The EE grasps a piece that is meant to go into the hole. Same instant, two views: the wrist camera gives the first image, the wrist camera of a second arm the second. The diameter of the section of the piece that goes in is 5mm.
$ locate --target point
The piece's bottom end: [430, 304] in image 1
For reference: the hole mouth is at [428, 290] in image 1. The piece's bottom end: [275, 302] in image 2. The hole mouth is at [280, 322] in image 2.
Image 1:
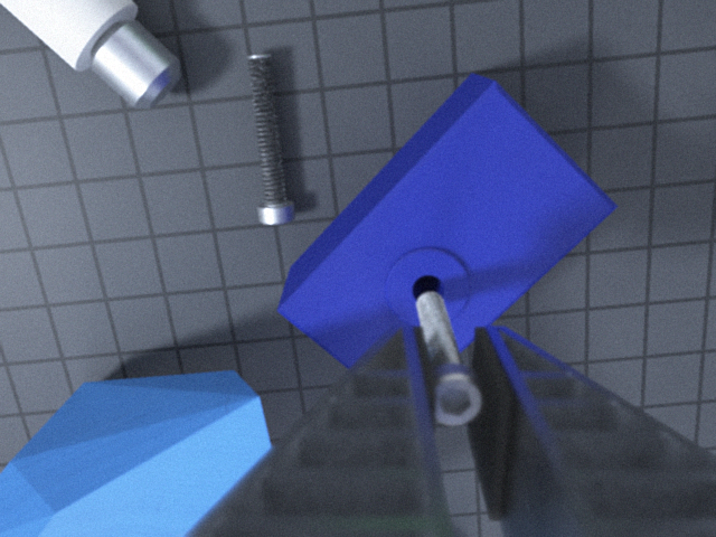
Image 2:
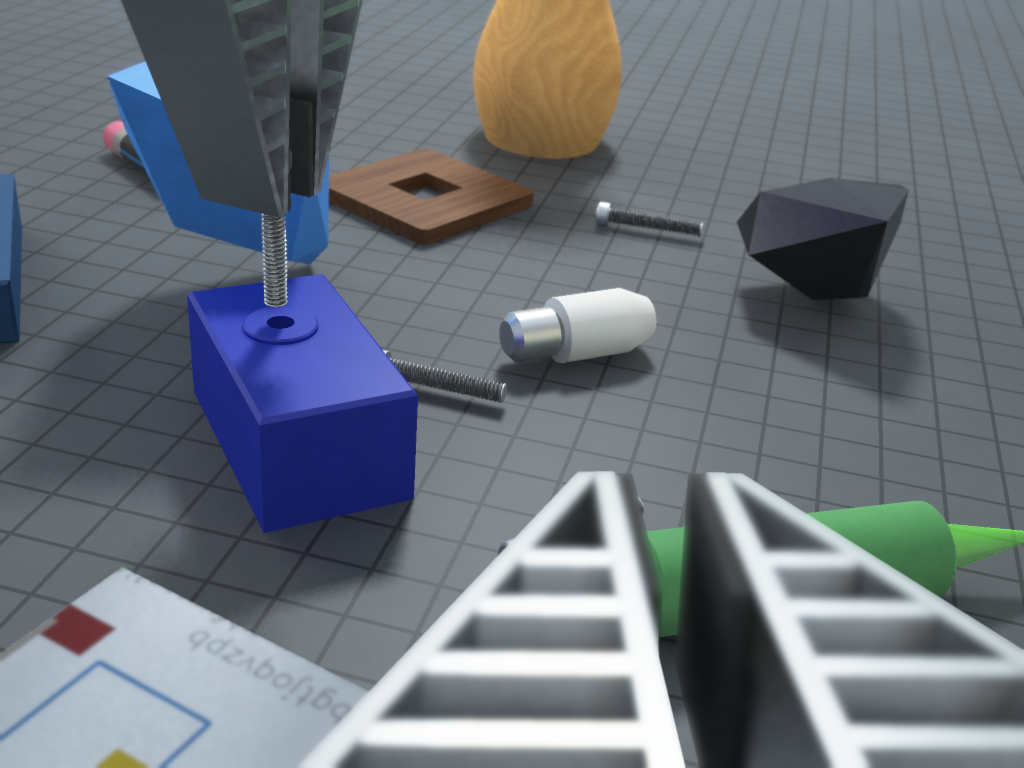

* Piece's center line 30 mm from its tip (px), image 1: [451, 387]
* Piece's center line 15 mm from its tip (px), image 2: [274, 237]
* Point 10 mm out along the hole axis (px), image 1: [433, 311]

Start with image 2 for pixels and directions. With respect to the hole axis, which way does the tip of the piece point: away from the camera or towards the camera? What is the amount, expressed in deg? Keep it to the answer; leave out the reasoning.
0 degrees
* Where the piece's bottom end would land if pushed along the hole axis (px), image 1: [428, 295]

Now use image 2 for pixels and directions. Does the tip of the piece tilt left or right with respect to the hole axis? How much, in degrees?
0 degrees
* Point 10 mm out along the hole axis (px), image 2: [279, 280]

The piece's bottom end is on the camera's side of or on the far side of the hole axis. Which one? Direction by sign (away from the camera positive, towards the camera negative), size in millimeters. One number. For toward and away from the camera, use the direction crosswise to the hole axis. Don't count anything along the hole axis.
0.5

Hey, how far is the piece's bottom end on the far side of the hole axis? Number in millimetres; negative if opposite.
0.5
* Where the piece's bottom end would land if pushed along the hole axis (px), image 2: [276, 321]

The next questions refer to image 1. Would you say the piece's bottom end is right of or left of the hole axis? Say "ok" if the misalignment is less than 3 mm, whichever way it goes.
ok

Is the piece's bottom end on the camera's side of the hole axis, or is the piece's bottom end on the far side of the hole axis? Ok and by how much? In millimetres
Far side, 1.0 mm
